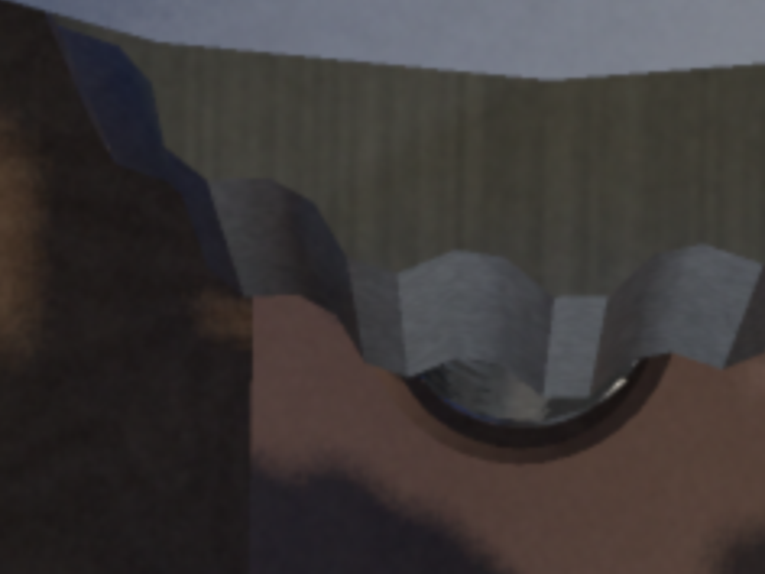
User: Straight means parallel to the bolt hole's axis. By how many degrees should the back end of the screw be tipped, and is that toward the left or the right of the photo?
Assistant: 2°, toward the left.

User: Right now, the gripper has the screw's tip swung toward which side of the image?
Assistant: Left
